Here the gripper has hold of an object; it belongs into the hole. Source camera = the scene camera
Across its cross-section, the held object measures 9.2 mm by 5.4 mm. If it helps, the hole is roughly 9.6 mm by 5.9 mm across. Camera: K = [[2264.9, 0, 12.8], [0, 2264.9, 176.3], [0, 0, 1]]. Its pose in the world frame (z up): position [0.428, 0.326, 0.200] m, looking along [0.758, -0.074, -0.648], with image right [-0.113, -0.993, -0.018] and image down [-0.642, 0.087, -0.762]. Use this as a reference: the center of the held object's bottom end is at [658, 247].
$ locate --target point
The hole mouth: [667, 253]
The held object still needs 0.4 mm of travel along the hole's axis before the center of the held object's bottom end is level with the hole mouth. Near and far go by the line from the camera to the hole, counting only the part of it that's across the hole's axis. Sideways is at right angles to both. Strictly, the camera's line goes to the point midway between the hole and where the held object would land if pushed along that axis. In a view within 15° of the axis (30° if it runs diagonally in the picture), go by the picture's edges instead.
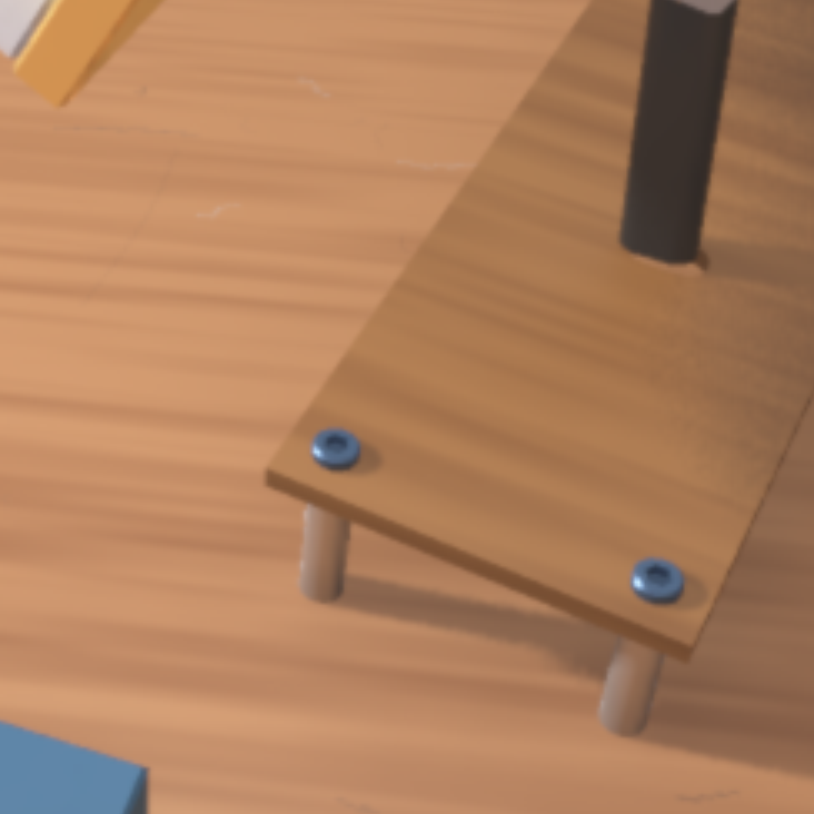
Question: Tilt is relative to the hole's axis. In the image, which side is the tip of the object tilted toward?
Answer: Right
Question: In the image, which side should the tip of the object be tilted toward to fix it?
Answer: Left
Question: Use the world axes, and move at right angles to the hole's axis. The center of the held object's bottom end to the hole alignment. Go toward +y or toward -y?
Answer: -y
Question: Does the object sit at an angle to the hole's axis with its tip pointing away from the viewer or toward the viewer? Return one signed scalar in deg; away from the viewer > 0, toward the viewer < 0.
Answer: -1
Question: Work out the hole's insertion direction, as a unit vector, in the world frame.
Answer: [0.00, 0.00, -1.00]
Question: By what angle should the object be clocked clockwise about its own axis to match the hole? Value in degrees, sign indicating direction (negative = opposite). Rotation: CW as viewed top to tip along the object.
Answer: 0
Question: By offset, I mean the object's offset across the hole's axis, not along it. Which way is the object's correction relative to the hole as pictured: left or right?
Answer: Right
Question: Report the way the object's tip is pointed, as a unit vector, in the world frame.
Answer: [-0.04, -0.04, -1.00]
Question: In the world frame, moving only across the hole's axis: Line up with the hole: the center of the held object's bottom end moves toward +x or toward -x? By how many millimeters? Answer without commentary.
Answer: 1 mm -x
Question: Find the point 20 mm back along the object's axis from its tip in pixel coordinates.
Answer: [678, 109]
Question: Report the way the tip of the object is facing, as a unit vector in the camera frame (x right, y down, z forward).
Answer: [0.07, 0.78, 0.62]
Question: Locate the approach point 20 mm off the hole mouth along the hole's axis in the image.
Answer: [698, 119]
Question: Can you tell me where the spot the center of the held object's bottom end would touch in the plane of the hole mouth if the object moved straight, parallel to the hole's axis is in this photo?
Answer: [657, 250]
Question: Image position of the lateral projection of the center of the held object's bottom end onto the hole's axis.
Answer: [668, 250]
